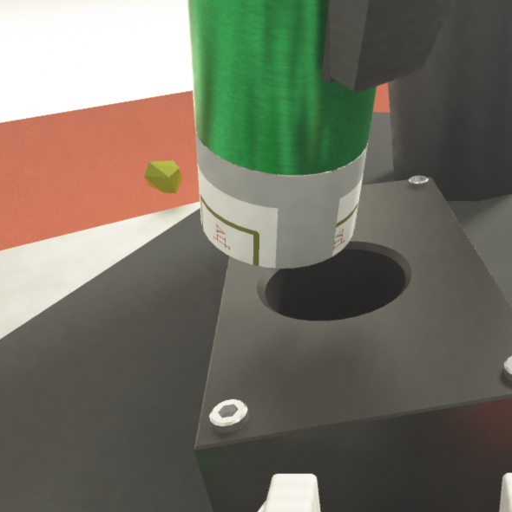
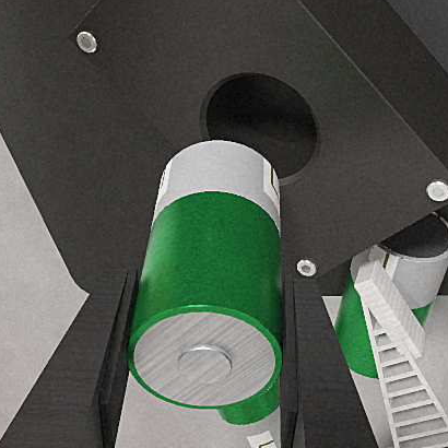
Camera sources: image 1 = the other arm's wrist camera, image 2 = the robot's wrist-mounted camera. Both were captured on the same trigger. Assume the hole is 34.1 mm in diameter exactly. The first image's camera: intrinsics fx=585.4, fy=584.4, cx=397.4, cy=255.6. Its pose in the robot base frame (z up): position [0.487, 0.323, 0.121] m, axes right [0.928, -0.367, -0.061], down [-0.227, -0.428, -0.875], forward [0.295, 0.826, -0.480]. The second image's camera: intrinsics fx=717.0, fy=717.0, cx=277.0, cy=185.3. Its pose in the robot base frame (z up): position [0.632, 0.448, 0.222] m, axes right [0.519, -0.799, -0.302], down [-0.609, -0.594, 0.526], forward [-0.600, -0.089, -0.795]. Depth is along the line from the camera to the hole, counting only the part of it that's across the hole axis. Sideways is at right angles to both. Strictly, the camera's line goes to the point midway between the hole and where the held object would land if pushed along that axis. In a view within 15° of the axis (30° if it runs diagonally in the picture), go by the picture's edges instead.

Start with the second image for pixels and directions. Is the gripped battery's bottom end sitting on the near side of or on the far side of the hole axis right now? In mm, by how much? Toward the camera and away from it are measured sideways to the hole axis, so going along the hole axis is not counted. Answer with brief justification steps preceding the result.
The second image: tip at (220, 189), hole at (258, 132)
The first image: tip at (279, 218), hole at (334, 276)
Let g be the gap along the axis, d the offset away from the second image's camera, and s the offset to the right in the second image
s ≈ 0.3 mm
In the second image it looks 19.2 mm out along the axis: 0.57 g + 0.82 d = 19.2
In the first image it looks 14.4 mm out along the axis: 0.87 g - 0.13 d - 0.48 s = 14.4
Solving: g = 18.3 mm, d = 10.7 mm
Answer: far side, 10.7 mm

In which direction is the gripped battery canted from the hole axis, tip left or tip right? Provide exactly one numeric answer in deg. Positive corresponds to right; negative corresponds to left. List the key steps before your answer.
Tip at (220, 189)
50 mm back along its center line: (208, 323)
If it were straight, that would be at (138, 308)
The difference has a component of 65.5 px right
At about 4.48 px/mm, that's 65.5 / 4.48 = 14.6 mm
Its tail end leans asin(14.6 / 50) = 17° that way, so its tip points left
Answer: -17

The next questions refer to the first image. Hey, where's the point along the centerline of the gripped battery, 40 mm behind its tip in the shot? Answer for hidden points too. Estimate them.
(288, 40)

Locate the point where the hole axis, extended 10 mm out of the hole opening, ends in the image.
(330, 239)

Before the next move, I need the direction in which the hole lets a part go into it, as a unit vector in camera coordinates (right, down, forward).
[0.06, 0.87, 0.48]

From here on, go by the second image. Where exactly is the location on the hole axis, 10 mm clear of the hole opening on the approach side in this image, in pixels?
(247, 148)

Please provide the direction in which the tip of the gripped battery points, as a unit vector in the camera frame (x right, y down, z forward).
[-0.01, -0.59, 0.81]

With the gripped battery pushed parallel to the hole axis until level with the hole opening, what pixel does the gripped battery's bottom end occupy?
(242, 157)

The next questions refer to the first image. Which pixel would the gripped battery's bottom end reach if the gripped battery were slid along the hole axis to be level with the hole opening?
(292, 288)

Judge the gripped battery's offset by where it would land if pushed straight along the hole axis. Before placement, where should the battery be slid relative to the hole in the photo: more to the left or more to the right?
It should be slid more to the right.

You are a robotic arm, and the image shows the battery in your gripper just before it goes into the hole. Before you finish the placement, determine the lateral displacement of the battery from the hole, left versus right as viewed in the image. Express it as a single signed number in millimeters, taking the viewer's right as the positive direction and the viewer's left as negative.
-10.4 mm
